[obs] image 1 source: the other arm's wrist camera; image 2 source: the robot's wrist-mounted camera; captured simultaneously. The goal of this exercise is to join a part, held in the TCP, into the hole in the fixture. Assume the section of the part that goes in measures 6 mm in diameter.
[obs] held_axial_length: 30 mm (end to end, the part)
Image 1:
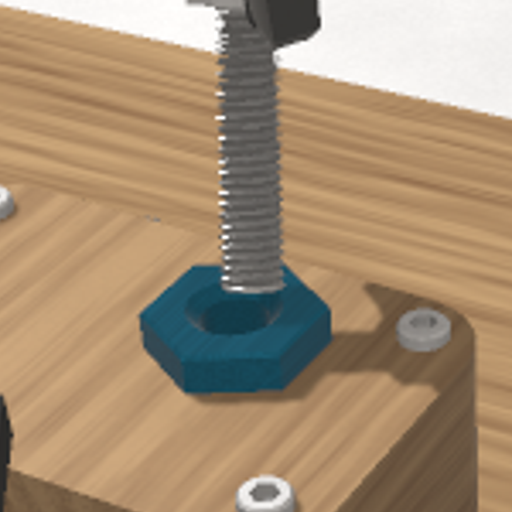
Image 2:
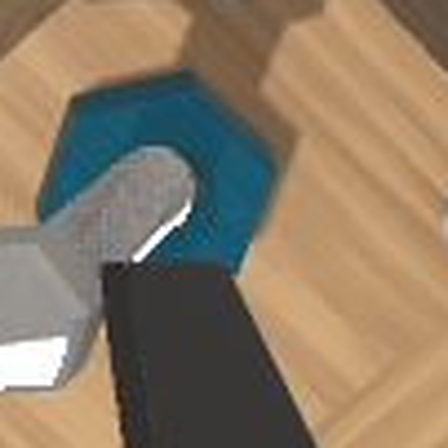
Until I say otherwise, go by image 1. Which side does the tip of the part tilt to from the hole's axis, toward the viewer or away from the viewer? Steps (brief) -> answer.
If it were straight, the part would be seen about 56° from end-on
It's seen about 81° from end-on
Its back end leans 81 - 56 = 25° away from the viewer, so its tip points toward the viewer
So: Toward
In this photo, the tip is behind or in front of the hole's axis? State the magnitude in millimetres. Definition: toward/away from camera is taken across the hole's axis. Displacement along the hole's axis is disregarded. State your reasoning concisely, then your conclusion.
Image 1: tip at (252, 287), hole at (233, 307)
Image 2: tip at (156, 185), hole at (157, 201)
Let g be the gap along the axis, d the offset away from image 1's camera, and s the offset to the right in image 1
s ≈ 1.9 mm
In image 1 it looks 1.6 mm out along the axis: 0.83 g + 0.56 d = 1.6
In image 2 it looks 0.1 mm across the axis (right is positive): -0.93 d + 0.37 s = 0.1
Solving: g = 1.5 mm, d = 0.6 mm
So: Behind, 0.6 mm
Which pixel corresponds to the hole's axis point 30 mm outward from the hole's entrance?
(202, 2)
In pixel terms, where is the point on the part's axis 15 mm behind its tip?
(249, 120)
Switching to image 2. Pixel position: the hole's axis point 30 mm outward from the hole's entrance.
(197, 424)
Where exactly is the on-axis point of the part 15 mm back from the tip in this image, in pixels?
(85, 249)
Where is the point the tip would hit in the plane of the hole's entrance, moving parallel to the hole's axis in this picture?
(154, 176)
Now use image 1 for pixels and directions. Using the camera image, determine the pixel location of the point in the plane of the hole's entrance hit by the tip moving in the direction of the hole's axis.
(254, 301)
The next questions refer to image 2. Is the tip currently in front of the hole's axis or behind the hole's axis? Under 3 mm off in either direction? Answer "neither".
neither
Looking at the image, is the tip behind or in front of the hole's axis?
In front
